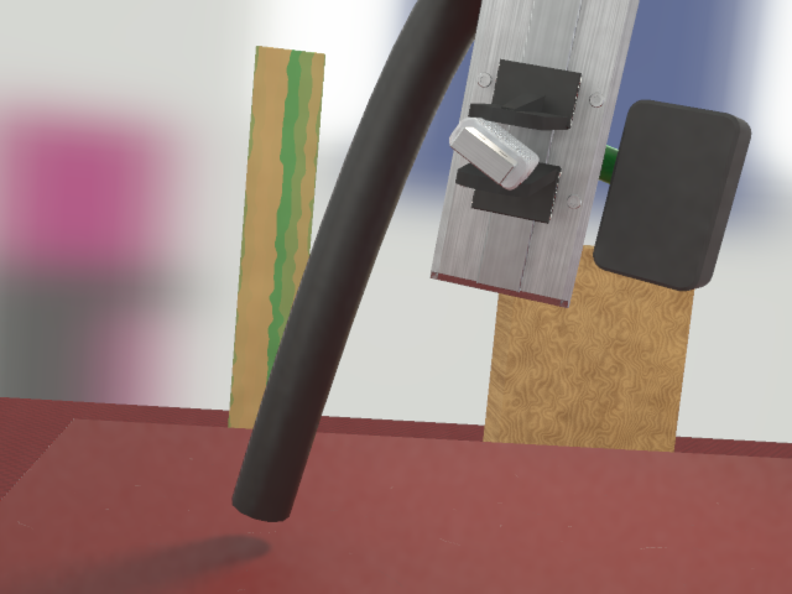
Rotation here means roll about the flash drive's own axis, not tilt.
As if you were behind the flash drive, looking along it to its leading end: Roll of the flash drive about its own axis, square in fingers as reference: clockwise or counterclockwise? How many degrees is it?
counterclockwise, 26 deg
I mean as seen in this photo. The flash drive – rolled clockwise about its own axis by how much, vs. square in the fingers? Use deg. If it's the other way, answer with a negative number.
26
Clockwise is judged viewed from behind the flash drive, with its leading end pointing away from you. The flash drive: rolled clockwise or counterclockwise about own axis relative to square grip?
counterclockwise
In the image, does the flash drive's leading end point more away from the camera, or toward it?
toward
